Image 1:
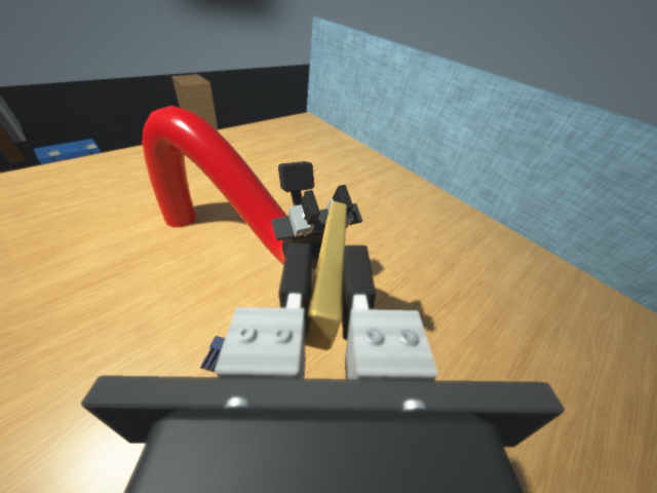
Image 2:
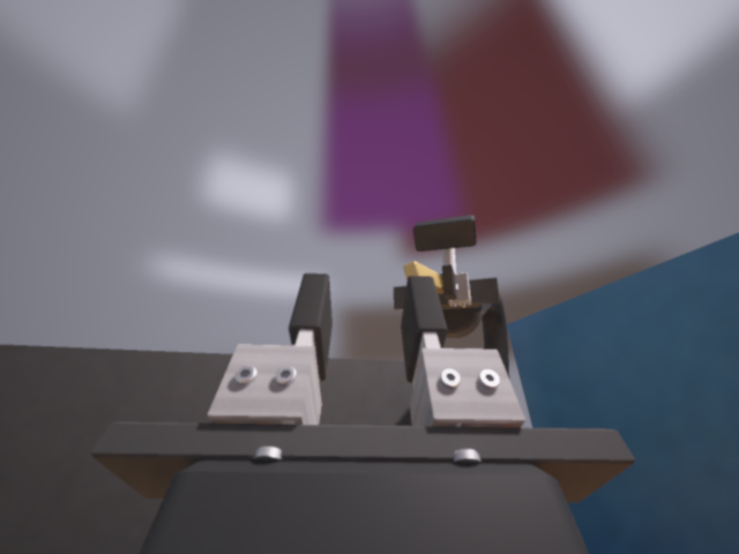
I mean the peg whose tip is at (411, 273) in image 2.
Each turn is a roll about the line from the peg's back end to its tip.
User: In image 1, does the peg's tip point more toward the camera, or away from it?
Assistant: away
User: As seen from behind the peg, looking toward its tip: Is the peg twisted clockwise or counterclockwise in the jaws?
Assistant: clockwise
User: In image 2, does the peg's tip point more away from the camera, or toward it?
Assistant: toward
